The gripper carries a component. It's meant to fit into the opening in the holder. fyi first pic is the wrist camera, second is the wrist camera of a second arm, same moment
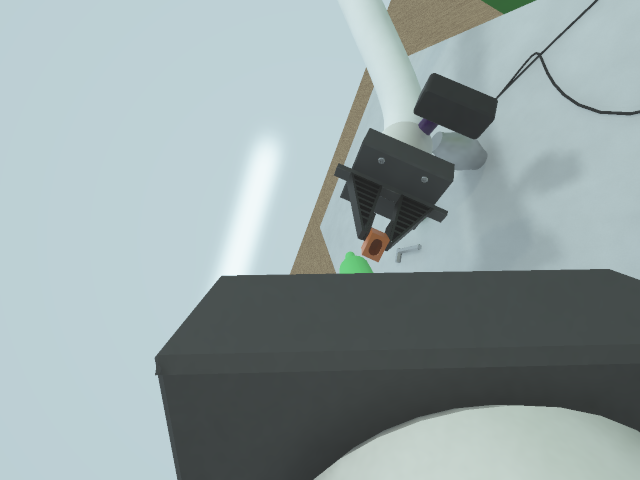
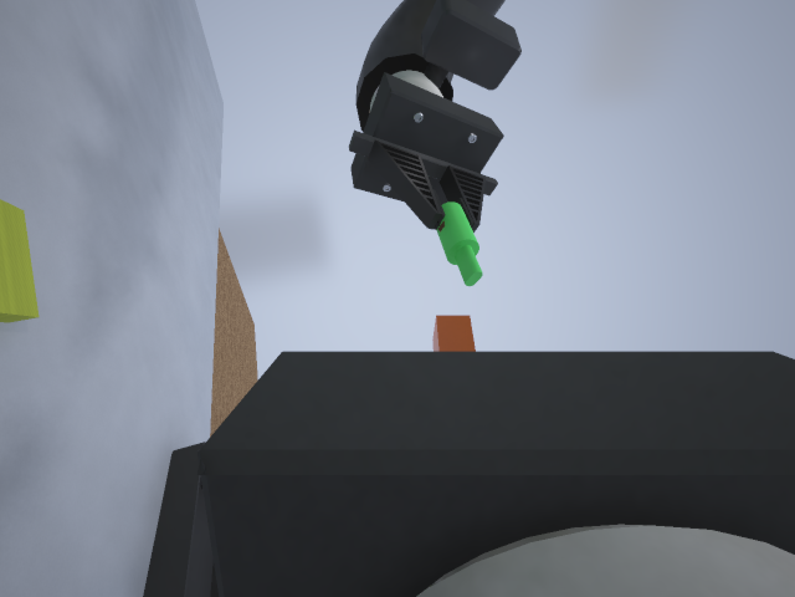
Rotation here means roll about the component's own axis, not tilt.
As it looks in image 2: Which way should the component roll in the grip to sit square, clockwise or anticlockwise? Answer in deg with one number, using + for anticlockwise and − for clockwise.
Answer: +3
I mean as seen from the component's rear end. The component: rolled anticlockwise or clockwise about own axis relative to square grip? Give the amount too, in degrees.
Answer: 3 degrees anticlockwise
